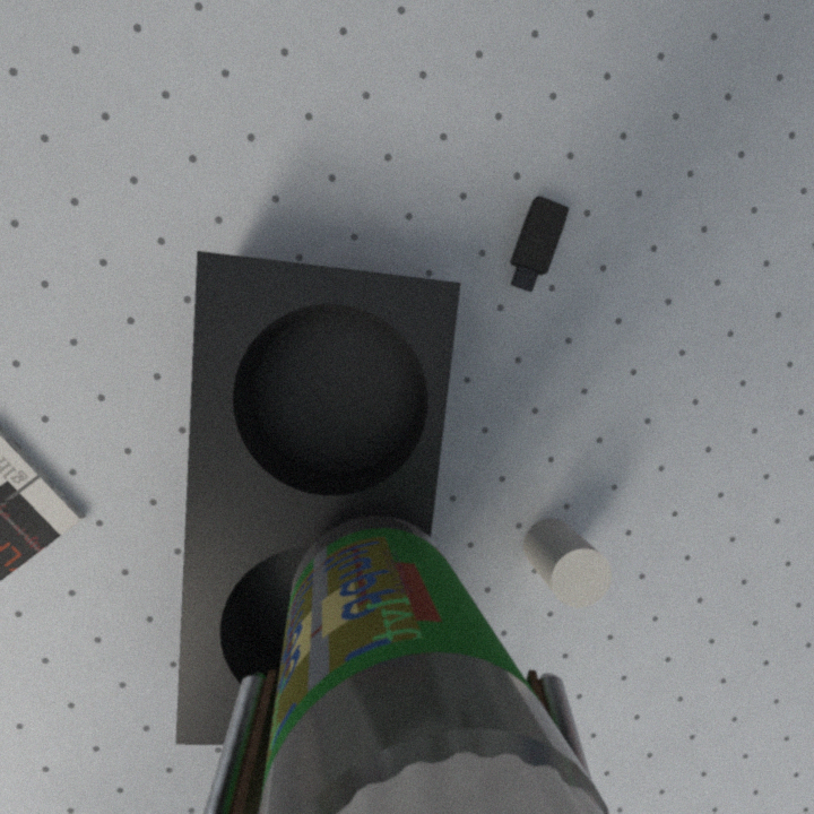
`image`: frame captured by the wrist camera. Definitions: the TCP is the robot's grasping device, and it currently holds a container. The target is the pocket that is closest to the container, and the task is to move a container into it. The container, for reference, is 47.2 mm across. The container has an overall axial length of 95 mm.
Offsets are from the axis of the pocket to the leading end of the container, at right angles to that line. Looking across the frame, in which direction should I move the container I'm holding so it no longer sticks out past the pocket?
To the left.
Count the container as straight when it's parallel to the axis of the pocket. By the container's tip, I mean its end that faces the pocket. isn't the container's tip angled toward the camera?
no
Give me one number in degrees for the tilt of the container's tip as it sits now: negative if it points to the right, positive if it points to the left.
+5°
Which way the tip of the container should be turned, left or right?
It should be turned to the right.
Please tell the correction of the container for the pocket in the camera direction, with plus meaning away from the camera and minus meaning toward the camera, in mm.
+18 mm
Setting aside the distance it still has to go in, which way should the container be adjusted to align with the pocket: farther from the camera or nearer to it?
Farther
